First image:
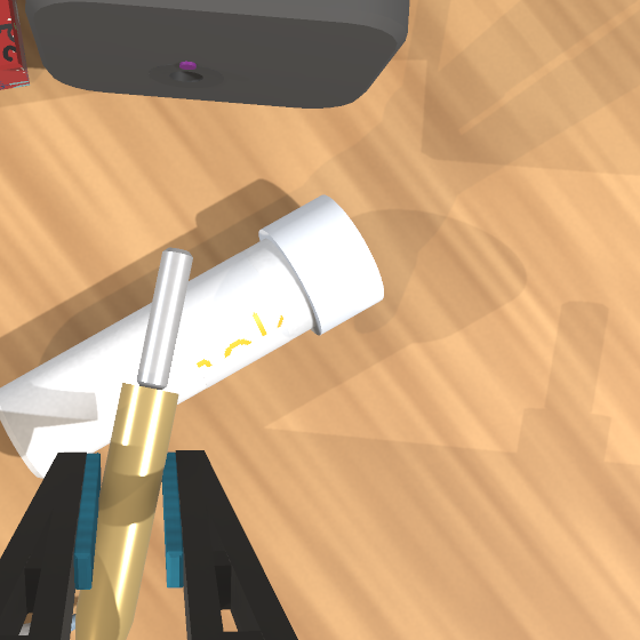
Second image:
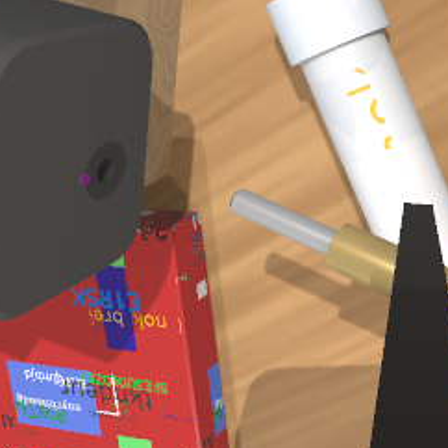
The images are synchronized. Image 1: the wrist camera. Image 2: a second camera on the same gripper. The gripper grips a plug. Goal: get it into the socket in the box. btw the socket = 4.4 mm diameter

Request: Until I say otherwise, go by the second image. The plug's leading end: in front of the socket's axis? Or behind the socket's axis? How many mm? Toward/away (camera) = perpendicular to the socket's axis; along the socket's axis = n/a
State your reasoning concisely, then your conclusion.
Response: The second image: tip at [235, 199], socket at [105, 170]
The first image: tip at [178, 250], socket at [186, 76]
Let g be the gap along the axis, d the offset away from the second image's camera, and s the offset downward in the second image
s ≈ -1.7 mm
In the second image it looks 19.0 mm out along the axis: 0.83 g + 0.56 d = 19.0
In the first image it looks 0.7 mm across the axis (right is positive): -0.46 d - 0.89 s = 0.7
Solving: g = 21.7 mm, d = 1.8 mm
So: behind, 1.8 mm
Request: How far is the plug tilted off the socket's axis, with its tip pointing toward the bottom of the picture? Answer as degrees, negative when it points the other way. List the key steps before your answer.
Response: Tip at [235, 199]
20 mm back along its center line: [349, 250]
If it were straight, that would be at [353, 235]
The difference has a component of 15.5 px toward the bottom of the picture
At about 6.82 px/mm, that's 15.5 / 6.82 = 2.3 mm
Its rear end leans asin(2.3 / 20) = 7° that way, so its tip points toward the top of the picture
So: -7
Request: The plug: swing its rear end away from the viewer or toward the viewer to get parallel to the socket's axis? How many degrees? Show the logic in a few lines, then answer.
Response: Tip at [235, 199]
20 mm back along its center line: [349, 250]
If it were straight, that would be at [353, 235]
The difference has a component of 2.0 px away from the viewer
At about 2.12 px/mm, that's 2.0 / 2.12 = 0.9 mm
Its rear end leans asin(0.9 / 20) = 3° that way, so its tip points toward the viewer
So: toward, 3°
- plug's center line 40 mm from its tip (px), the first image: [115, 560]
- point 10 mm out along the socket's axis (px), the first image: [180, 154]
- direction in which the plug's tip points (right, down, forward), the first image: [0.20, -0.98, 0.06]
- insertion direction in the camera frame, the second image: [-0.93, -0.25, 0.25]
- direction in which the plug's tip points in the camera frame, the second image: [-0.90, -0.37, 0.22]
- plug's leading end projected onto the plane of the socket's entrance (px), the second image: [115, 162]
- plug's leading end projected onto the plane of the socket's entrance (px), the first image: [191, 82]
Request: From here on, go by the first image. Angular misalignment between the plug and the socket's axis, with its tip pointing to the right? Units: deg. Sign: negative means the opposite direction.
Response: 7
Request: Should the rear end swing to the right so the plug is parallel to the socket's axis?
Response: yes
